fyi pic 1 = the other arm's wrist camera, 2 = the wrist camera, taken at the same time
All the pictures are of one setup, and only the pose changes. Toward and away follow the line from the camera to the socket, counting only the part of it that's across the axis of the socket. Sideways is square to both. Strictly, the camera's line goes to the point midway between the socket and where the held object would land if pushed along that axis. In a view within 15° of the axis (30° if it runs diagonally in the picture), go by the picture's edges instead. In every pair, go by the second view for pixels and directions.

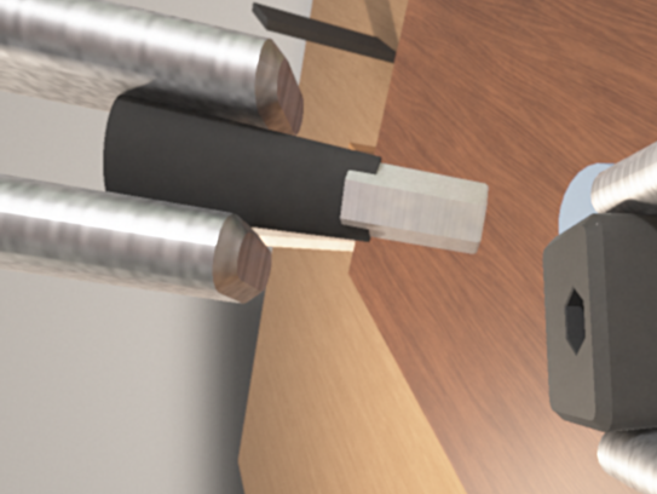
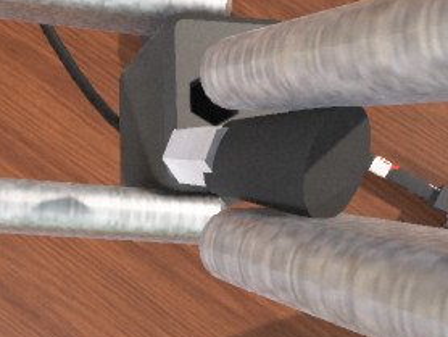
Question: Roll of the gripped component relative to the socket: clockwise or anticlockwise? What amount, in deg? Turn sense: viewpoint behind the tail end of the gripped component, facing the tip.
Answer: clockwise, 21°
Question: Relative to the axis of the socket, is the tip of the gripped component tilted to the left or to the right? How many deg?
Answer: left, 5°
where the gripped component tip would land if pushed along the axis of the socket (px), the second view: (162, 169)

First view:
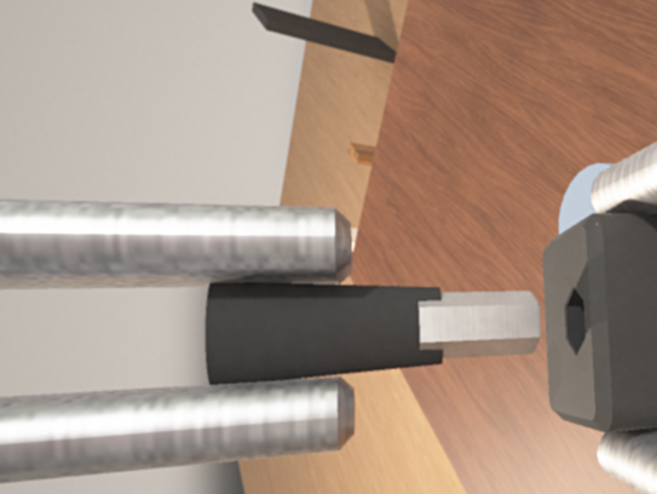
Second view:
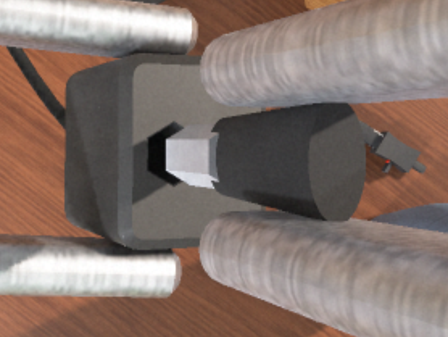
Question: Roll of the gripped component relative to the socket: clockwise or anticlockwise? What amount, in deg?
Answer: 0°
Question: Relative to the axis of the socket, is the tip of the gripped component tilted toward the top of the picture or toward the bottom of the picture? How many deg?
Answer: 0°
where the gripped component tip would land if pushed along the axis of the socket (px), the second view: (173, 154)

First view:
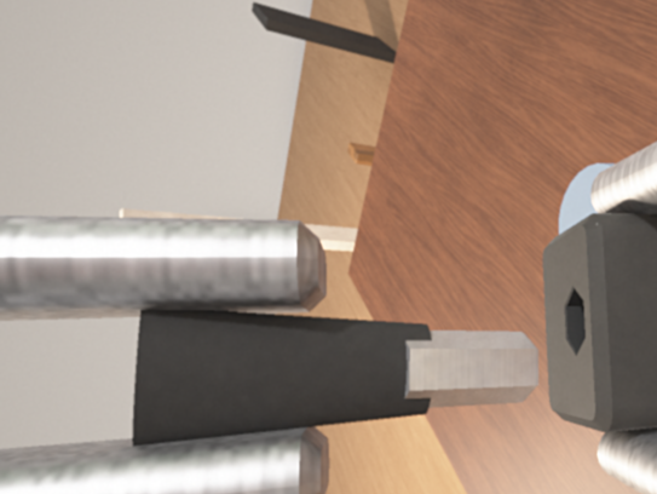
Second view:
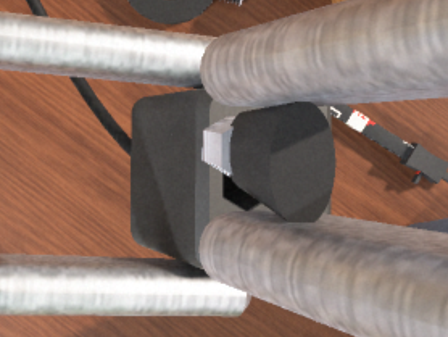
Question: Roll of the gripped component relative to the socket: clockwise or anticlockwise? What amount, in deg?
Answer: 0°
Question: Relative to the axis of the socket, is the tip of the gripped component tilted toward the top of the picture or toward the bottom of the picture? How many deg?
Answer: up, 3°
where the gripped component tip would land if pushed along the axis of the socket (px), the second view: (202, 144)

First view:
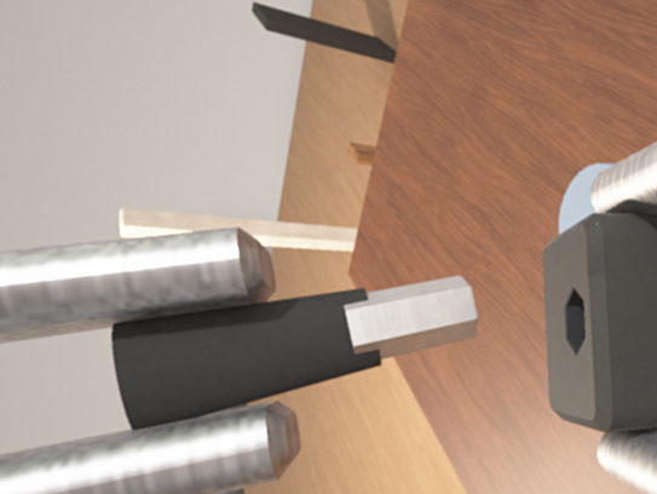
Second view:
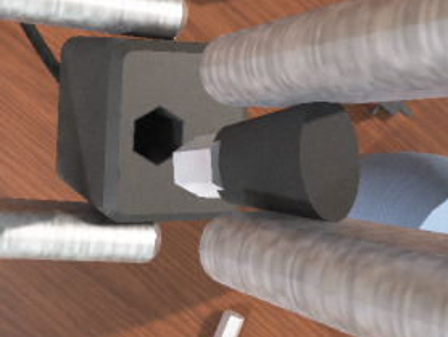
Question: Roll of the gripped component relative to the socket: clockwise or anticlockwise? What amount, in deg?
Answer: anticlockwise, 3°
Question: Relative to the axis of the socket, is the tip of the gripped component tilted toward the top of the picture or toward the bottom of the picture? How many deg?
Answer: down, 9°
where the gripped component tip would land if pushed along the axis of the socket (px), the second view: (162, 151)

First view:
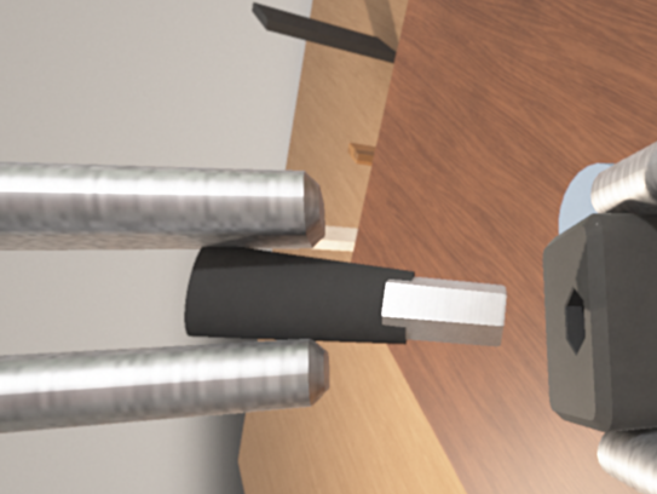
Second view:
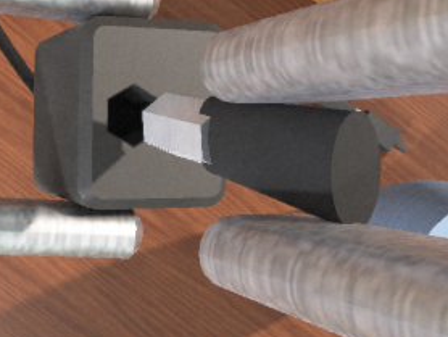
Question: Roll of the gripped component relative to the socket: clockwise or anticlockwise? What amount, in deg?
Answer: anticlockwise, 8°
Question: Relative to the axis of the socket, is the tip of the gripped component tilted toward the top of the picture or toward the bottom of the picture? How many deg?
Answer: up, 8°
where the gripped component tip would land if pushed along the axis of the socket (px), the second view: (142, 122)

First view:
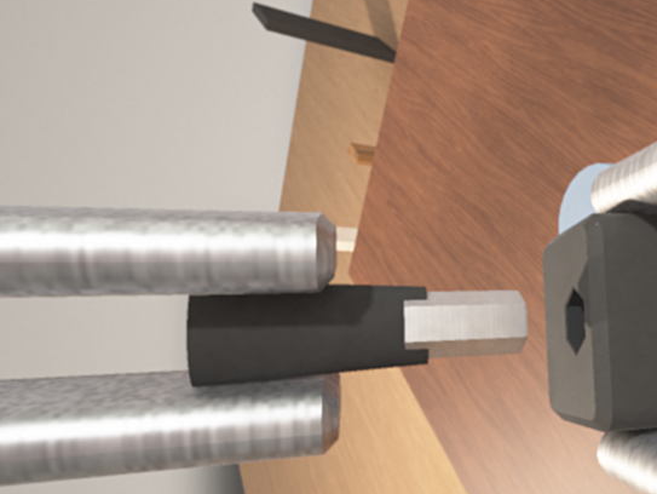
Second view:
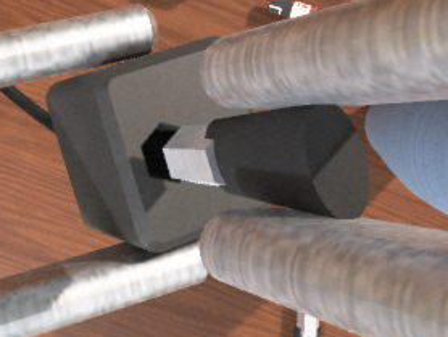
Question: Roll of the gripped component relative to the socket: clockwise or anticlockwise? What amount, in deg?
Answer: 0°
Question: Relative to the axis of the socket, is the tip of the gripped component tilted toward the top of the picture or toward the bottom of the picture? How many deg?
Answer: 0°
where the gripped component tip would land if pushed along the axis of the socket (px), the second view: (169, 153)
